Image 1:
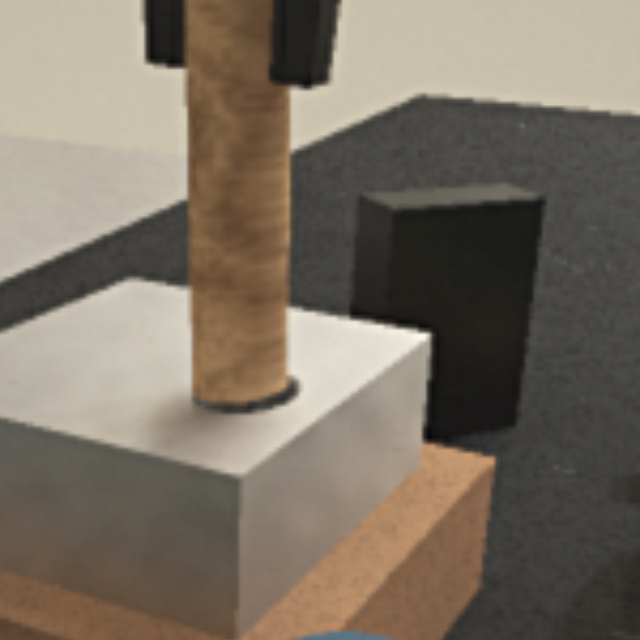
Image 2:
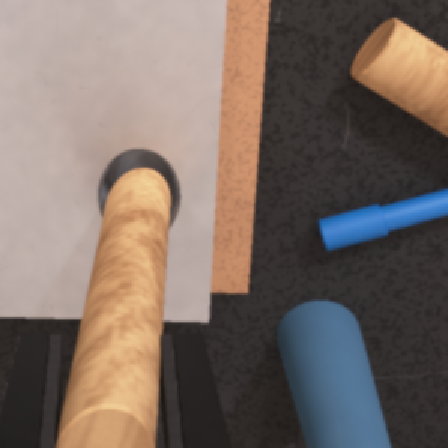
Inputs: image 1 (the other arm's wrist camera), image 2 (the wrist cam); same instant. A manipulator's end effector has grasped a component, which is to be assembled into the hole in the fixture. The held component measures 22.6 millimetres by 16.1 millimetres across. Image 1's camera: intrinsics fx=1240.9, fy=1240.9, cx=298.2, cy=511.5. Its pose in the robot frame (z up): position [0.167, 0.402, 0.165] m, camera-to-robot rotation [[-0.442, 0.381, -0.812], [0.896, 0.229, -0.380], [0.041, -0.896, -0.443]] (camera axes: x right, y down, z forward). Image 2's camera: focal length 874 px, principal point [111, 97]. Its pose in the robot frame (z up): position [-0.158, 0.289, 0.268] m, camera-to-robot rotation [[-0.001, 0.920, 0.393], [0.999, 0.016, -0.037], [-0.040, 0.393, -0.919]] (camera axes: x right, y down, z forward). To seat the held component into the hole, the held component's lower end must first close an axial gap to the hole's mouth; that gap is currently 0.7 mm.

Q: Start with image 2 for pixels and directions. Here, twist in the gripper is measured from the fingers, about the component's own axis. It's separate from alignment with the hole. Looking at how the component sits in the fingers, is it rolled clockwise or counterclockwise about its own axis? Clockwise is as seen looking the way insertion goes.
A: Clockwise
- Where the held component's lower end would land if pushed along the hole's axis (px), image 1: [240, 393]
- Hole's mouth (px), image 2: [139, 197]
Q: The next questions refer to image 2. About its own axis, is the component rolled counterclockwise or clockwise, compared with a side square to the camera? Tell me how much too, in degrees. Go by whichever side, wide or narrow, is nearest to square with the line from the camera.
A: Clockwise, 10°
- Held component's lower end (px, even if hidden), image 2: [137, 206]
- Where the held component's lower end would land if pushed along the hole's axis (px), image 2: [137, 205]
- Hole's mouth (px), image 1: [247, 390]
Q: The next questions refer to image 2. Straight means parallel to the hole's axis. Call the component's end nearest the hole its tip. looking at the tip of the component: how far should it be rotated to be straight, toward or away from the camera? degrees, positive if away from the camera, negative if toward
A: -3°
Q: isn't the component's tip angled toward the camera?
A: no
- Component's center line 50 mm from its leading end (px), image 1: [239, 137]
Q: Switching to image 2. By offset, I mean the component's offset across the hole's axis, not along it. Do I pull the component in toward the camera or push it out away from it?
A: Pull it in toward the camera, 2 mm.
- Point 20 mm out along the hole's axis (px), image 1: [249, 296]
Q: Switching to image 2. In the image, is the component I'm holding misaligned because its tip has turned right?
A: Yes
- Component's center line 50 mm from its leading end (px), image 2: [121, 321]
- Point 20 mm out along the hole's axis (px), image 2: [138, 239]
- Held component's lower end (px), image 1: [240, 389]
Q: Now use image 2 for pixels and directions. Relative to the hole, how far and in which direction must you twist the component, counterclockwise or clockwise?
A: Twist it 16° counterclockwise.
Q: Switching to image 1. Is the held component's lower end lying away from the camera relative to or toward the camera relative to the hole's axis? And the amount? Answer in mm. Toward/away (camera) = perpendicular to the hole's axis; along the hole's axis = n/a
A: Toward, 2 mm
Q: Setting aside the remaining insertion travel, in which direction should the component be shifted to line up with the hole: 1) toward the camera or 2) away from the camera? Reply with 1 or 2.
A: 2
